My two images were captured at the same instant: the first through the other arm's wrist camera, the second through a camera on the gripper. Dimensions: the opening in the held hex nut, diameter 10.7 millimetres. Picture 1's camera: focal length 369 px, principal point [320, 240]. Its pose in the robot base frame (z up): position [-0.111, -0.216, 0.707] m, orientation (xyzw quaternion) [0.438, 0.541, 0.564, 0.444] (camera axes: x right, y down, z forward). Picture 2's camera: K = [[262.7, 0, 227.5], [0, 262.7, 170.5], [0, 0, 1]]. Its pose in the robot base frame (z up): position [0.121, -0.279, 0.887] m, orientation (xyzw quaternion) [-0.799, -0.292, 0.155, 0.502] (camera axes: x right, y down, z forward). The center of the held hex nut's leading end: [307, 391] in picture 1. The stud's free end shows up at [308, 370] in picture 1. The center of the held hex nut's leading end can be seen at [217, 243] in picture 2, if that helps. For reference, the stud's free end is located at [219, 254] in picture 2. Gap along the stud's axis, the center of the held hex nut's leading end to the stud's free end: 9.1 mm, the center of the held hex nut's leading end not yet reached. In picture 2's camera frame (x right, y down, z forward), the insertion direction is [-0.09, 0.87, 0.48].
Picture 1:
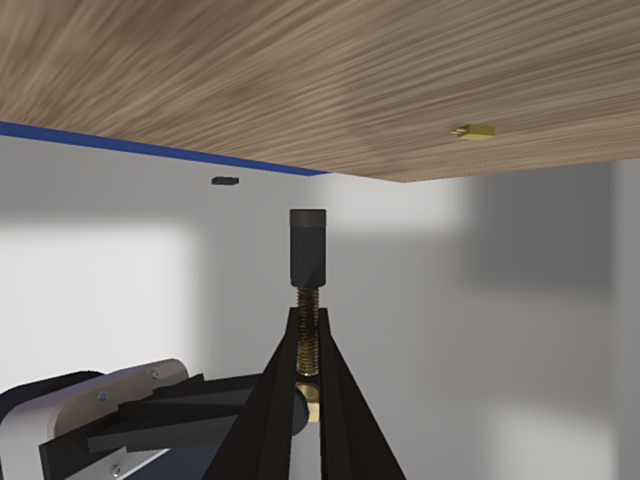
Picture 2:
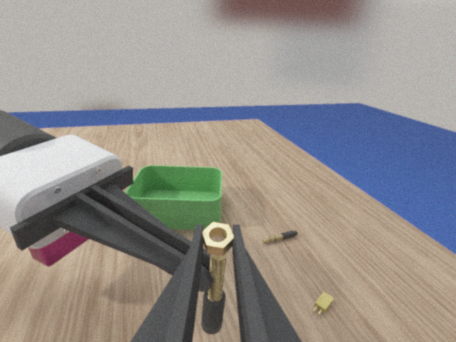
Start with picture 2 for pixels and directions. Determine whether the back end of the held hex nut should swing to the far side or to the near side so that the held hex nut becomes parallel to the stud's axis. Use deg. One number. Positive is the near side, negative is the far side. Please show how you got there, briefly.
If it were straight, the held hex nut would be seen about 46° from end-on
It's seen about 35° from end-on
Its back end leans 46 - 35 = 11° to the near side, so its leading end points to the far side
=> -11
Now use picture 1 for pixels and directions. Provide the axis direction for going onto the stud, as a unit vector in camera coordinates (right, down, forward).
[0.00, -1.00, -0.09]
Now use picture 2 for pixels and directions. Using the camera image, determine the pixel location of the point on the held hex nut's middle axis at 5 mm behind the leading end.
[217, 238]
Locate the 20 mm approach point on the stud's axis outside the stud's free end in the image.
[221, 229]
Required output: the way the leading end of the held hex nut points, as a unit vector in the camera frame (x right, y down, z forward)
[-0.03, 0.77, 0.64]
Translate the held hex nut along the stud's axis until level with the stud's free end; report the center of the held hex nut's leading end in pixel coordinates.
[216, 254]
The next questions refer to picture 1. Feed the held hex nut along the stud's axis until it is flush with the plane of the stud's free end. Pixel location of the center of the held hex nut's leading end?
[307, 372]
